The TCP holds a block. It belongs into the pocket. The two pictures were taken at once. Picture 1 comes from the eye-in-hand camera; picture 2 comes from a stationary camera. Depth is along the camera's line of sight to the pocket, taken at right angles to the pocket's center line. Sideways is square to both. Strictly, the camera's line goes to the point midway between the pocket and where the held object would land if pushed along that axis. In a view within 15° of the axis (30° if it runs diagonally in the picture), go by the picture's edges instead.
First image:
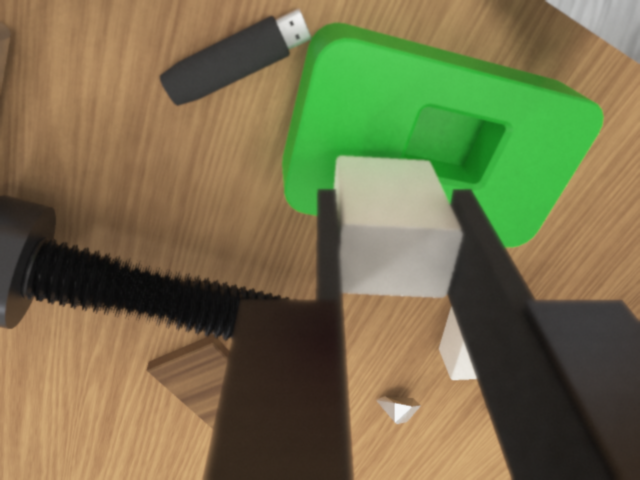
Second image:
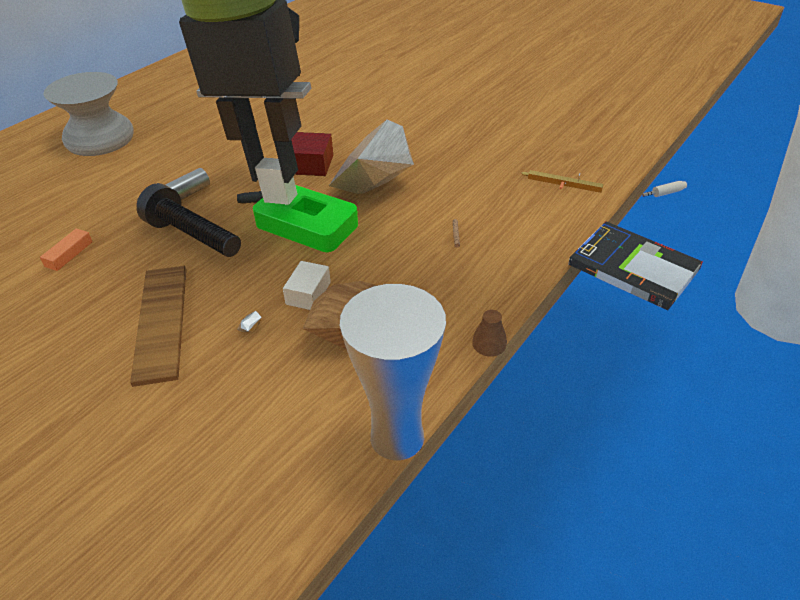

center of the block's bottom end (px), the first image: (379, 188)
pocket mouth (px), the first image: (454, 149)
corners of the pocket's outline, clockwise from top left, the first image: (424, 107), (510, 127), (480, 187), (399, 171)
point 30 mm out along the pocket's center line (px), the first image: (496, 204)
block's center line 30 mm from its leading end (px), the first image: (394, 251)
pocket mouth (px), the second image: (308, 205)
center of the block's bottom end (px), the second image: (280, 198)
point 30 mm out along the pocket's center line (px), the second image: (304, 176)
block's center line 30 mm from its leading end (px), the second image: (273, 167)
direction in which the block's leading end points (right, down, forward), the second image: [0.10, 0.76, 0.64]
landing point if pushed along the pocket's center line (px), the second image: (282, 206)
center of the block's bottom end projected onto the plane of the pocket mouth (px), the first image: (373, 173)

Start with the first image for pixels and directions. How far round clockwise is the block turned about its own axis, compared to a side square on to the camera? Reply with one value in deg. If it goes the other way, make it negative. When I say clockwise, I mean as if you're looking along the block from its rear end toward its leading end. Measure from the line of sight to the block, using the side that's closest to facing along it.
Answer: +19

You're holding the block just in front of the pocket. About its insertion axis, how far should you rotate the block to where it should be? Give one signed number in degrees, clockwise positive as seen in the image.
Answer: +11°

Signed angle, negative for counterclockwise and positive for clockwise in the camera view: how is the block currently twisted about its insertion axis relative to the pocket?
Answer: -11°

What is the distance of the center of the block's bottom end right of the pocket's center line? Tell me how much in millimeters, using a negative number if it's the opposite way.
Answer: -22.6

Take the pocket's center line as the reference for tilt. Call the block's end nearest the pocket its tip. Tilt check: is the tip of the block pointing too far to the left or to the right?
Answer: right

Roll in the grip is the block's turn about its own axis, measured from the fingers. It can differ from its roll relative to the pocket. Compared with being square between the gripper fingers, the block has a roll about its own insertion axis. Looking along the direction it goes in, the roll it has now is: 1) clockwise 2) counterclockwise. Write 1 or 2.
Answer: 1

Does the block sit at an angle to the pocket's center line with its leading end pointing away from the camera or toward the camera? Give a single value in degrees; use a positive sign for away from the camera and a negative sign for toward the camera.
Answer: +5

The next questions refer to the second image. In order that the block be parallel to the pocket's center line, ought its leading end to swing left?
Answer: yes

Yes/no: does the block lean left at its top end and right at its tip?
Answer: yes
